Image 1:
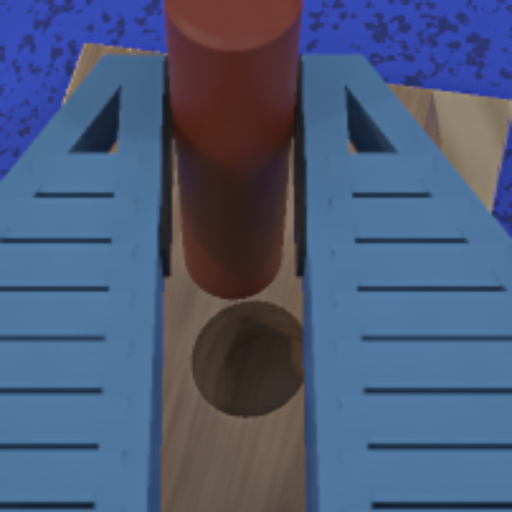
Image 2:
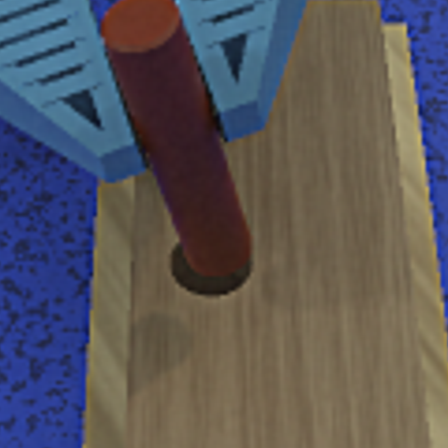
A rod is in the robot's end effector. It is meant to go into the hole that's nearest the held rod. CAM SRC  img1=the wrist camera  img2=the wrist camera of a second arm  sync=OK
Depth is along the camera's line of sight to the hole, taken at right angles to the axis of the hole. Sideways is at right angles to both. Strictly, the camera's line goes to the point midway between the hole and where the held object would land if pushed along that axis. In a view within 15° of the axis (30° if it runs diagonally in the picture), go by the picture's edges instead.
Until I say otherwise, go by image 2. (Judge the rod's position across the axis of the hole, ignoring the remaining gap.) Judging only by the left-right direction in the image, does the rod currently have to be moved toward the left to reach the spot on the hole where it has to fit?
Yes

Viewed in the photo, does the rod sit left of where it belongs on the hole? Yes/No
No

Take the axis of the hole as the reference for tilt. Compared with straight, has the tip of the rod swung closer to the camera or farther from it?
farther

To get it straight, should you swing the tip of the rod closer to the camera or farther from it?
closer

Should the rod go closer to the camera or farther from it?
Farther

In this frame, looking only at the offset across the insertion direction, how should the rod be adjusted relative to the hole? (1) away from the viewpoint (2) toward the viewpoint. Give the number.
1

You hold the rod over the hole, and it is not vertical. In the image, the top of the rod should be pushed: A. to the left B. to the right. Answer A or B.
B

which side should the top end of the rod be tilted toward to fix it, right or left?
right
